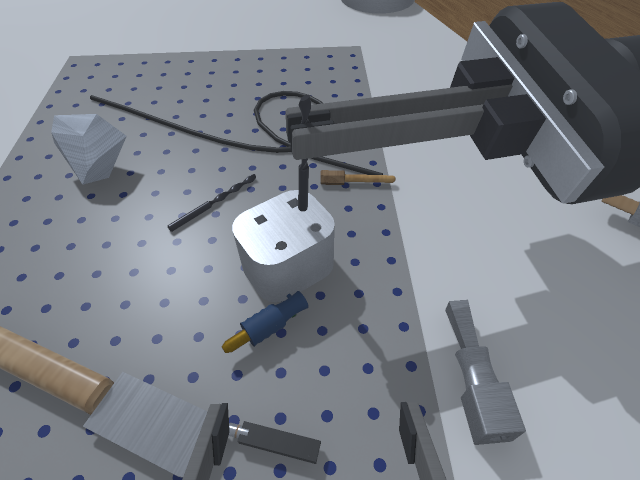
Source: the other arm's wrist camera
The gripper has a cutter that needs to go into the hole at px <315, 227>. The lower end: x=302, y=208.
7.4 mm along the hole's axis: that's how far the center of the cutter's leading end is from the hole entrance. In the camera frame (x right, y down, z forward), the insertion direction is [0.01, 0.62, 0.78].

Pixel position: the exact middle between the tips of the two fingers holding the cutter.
x=289, y=134
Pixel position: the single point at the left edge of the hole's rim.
x=310, y=227
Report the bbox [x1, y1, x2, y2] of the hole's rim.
[310, 223, 320, 231]
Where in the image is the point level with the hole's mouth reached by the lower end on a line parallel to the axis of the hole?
x=303, y=219
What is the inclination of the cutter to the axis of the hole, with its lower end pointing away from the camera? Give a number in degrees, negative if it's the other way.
5
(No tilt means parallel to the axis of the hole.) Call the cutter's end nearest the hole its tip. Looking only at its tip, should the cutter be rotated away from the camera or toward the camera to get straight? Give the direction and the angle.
Toward the camera, 5°
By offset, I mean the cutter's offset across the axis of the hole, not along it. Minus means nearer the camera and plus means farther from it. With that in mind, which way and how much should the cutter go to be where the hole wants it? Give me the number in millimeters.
-5 mm
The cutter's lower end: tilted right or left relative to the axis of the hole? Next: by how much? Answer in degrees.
3° left
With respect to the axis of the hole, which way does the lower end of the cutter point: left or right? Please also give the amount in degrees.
3° left
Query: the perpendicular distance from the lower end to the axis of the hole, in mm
8
